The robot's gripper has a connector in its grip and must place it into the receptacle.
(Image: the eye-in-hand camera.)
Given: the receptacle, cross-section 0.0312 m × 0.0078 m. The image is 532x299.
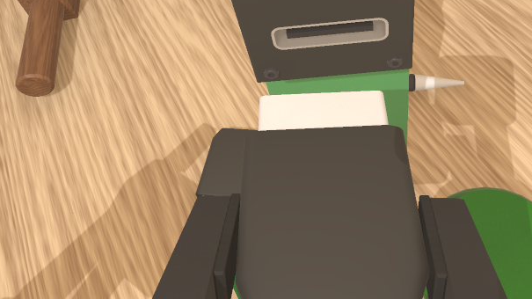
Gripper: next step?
Tilt the connector's rear end 3° further from the camera, pivoting on its tip. Turn it 5° anticlockwise, as seen from its rear end. Move the connector 3 mm to the right and 1 mm further from the camera. Then push it straight in.
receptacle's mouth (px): (330, 34)
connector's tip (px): (321, 101)
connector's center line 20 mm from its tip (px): (326, 171)
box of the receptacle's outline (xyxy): [274, 20, 385, 47]
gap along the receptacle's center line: 24 mm
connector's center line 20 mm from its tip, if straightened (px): (324, 174)
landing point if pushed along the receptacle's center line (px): (318, 31)
